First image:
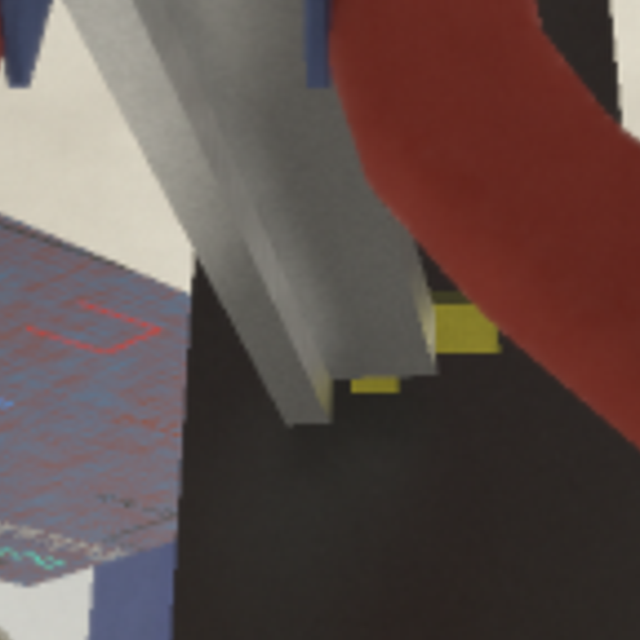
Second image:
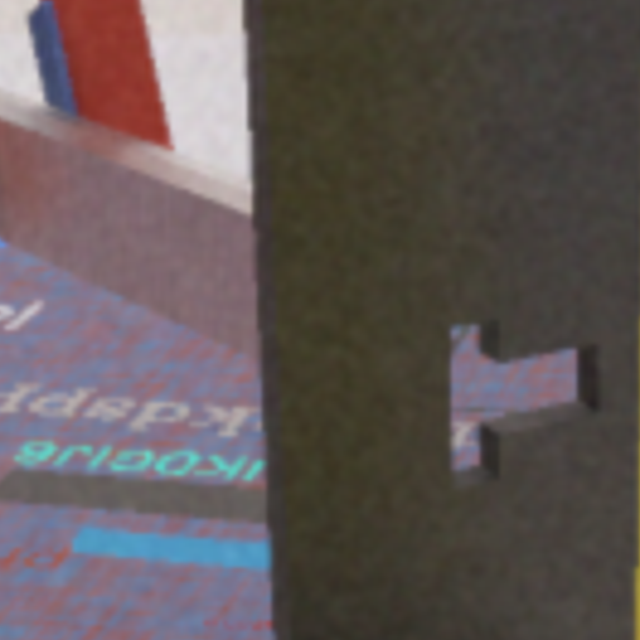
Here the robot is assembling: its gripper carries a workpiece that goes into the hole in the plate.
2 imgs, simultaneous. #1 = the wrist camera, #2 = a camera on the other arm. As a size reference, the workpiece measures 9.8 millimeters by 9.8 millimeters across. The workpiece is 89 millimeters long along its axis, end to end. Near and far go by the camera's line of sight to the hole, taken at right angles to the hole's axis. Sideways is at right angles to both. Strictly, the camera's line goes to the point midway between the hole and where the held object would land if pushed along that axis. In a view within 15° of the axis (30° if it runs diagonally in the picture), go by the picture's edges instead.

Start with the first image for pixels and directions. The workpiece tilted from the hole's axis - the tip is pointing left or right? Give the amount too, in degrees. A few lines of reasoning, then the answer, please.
Tip at (362, 349)
30 mm back along its center line: (282, 142)
If it were straight, that would be at (365, 139)
The difference has a component of 83.4 px left
At about 19.15 px/mm, that's 83.4 / 19.15 = 4.4 mm
Its back end leans asin(4.4 / 30) = 8° that way, so its tip points right
So: right, 8°
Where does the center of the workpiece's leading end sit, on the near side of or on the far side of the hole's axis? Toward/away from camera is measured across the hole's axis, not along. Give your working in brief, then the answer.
The first image: tip at (362, 349), hole at (424, 321)
The second image: tip at (397, 304), hole at (504, 381)
Let g be the gap along the axis, d the offset away from the first image's camera, and s the offset to the right in the first image
s ≈ -4.0 mm
In the first image it looks -2.2 mm out along the axis: 0.37 g + 0.93 d + 0.04 s = -2.2
In the second image it looks 8.0 mm out along the axis: 0.59 g - 0.52 d - 0.62 s = 8.0
Solving: g = 5.5 mm, d = -4.4 mm
So: near side
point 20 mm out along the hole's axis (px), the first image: (435, 196)
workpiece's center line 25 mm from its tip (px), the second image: (183, 218)
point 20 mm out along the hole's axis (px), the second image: (354, 294)
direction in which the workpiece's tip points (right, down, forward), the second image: [0.51, 0.33, -0.79]
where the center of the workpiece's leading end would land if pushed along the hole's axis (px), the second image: (441, 329)
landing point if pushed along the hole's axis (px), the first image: (362, 379)
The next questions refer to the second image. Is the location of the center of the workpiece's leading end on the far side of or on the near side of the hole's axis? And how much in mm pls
near side, 5.9 mm
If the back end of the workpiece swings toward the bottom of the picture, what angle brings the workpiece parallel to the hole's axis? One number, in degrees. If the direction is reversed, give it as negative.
-5
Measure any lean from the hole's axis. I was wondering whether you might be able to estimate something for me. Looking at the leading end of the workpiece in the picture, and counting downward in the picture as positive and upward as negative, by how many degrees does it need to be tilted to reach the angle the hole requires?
+5°
